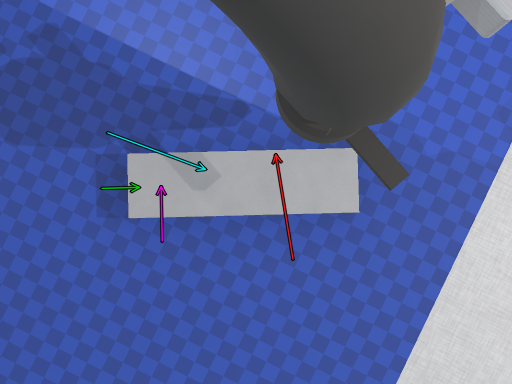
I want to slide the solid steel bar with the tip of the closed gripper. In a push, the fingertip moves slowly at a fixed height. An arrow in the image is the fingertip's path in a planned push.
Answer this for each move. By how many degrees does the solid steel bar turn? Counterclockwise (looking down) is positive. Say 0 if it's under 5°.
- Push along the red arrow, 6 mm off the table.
31
